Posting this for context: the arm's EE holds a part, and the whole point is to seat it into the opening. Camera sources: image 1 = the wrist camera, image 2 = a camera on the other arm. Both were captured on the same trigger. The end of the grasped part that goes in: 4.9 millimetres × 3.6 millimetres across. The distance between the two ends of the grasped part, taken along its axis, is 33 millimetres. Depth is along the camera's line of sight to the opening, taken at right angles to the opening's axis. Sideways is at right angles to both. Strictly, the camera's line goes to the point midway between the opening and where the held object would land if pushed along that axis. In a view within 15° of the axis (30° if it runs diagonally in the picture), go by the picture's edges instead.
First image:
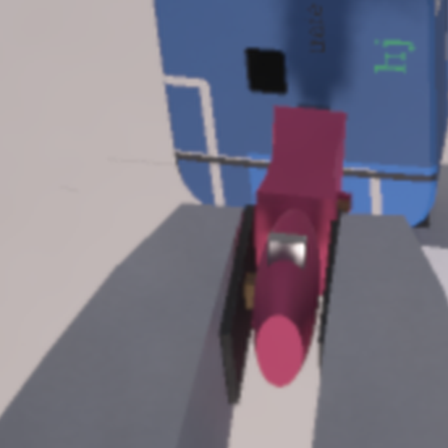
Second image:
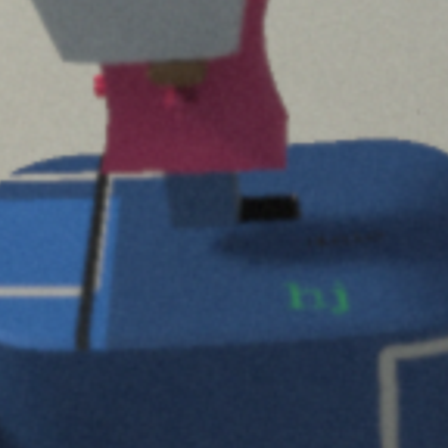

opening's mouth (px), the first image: (266, 71)
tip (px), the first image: (313, 121)
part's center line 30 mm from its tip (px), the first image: (282, 329)
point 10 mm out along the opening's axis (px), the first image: (241, 123)
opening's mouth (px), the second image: (262, 208)
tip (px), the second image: (206, 214)
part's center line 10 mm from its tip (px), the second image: (191, 99)
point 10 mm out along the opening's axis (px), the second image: (255, 93)
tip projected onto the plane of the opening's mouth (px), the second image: (209, 245)
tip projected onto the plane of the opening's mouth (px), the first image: (318, 108)
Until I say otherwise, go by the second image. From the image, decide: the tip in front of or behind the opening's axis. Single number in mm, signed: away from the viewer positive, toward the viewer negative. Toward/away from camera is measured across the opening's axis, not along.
-5.5
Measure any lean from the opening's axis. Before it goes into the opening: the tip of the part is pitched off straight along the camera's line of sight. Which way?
Away from the lens
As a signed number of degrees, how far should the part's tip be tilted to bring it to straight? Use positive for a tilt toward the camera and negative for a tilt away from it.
+7°
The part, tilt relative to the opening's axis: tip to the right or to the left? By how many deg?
right, 2°
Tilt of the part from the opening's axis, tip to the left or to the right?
right
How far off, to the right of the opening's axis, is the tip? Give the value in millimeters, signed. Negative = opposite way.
-4.2
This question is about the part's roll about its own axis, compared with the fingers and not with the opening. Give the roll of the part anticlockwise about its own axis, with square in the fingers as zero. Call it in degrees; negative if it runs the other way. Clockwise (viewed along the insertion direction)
-4
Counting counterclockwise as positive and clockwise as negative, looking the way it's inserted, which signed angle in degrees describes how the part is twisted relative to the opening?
-6°
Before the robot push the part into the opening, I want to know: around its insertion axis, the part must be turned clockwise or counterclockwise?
Counterclockwise
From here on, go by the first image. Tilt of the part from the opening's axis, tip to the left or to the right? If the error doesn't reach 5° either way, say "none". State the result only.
left
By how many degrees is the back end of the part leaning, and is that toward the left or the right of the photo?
7°, toward the right.
